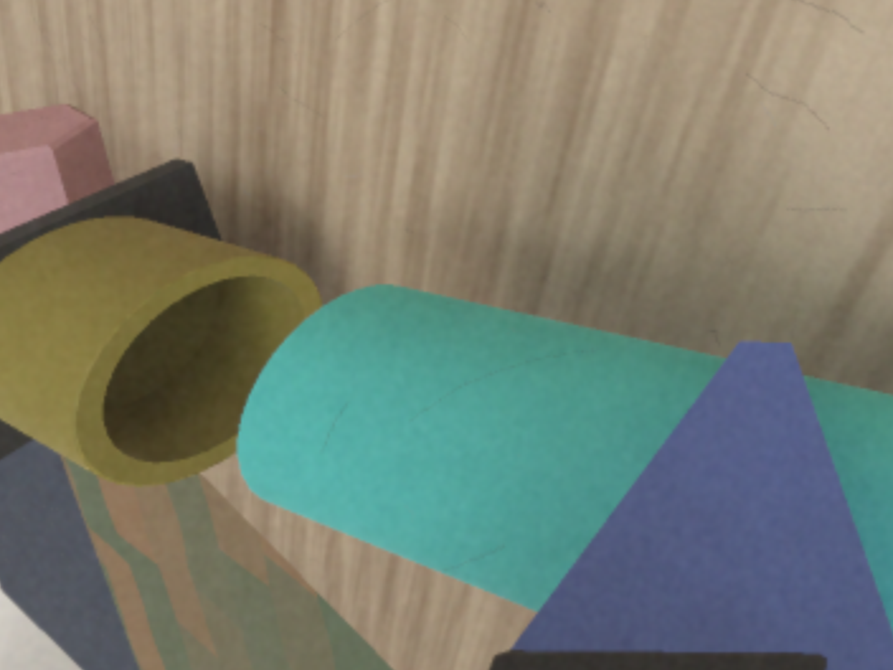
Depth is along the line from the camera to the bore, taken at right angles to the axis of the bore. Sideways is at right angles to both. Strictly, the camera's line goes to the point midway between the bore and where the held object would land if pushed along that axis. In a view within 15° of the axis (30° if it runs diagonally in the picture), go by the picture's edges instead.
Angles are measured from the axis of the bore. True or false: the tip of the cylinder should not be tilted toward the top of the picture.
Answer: False

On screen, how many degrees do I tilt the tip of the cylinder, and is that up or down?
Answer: 2°, up

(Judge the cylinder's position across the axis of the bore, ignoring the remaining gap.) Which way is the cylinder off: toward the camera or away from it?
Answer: Toward the camera, 7.6 mm.

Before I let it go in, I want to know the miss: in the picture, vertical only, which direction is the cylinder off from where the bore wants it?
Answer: Up
